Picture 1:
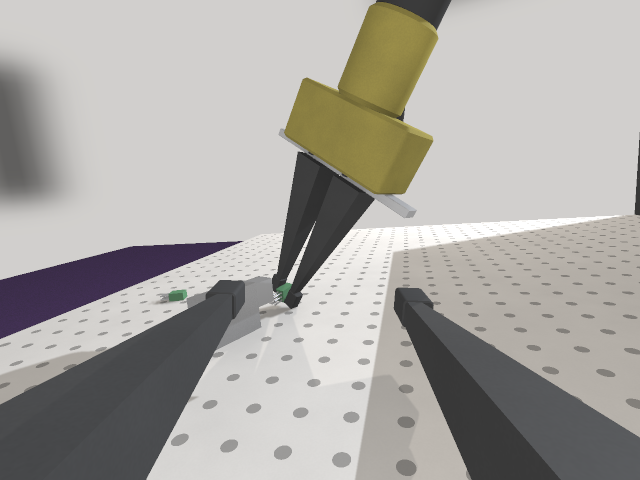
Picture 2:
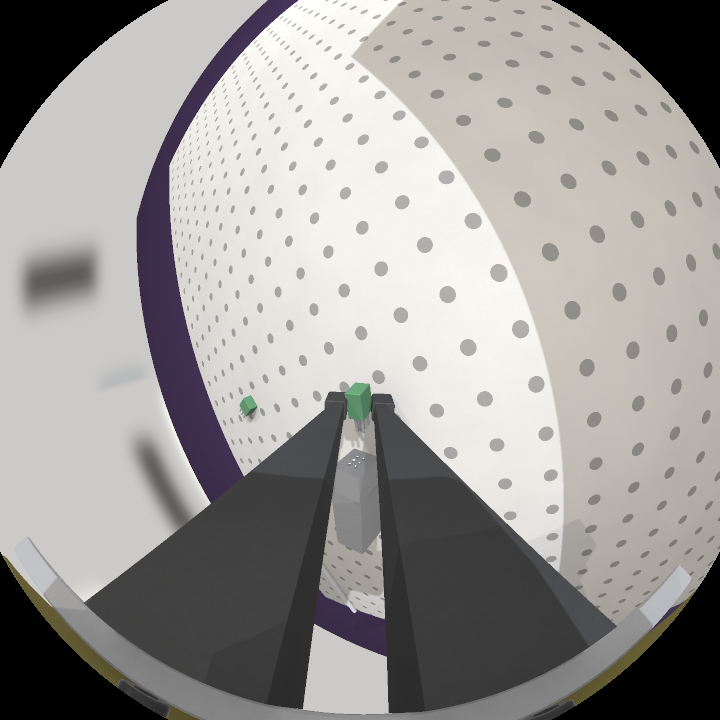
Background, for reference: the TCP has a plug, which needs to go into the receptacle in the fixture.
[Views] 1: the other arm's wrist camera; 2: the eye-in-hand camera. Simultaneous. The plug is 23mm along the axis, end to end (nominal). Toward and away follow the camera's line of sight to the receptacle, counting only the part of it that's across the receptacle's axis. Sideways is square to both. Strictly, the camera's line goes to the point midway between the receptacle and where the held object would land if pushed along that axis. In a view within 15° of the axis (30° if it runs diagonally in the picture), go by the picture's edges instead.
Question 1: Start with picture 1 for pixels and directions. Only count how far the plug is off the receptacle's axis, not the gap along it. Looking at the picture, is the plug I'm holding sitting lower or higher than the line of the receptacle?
lower

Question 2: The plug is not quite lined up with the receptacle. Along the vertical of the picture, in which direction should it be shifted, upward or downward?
Upward

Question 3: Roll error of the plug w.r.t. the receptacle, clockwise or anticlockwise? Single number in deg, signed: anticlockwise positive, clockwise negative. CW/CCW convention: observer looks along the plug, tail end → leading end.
8

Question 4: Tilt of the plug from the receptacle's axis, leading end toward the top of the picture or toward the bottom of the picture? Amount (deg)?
8 degrees down

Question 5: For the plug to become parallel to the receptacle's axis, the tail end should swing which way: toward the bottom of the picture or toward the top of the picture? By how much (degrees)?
8 degrees down

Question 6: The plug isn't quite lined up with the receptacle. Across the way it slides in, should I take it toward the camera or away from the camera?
toward

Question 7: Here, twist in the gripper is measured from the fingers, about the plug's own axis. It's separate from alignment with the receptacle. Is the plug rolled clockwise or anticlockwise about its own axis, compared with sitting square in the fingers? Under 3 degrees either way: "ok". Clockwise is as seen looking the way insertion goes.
Clockwise
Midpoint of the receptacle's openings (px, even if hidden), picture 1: [266, 288]
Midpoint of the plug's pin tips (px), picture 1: [273, 300]
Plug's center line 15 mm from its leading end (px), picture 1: [284, 292]
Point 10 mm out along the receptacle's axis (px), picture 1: [275, 284]
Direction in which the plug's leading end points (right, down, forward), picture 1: [-0.58, 0.32, -0.75]
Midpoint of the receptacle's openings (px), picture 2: [356, 462]
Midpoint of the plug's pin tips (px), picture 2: [363, 427]
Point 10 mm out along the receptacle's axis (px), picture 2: [355, 445]
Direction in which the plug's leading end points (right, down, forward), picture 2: [0.12, 0.93, 0.35]
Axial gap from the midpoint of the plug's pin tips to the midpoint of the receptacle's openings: 10.3 mm
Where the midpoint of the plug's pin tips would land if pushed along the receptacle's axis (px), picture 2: [363, 444]
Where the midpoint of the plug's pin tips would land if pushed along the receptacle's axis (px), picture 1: [263, 304]

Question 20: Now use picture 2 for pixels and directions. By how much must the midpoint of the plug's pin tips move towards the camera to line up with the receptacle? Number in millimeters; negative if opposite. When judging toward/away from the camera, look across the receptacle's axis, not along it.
15.4

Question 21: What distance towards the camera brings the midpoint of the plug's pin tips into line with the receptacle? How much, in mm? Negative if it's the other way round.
15.4

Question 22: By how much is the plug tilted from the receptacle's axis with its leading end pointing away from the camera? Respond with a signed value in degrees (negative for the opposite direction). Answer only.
6

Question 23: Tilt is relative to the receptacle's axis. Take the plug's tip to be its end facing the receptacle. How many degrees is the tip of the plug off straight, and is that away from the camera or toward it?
6°, away from the camera
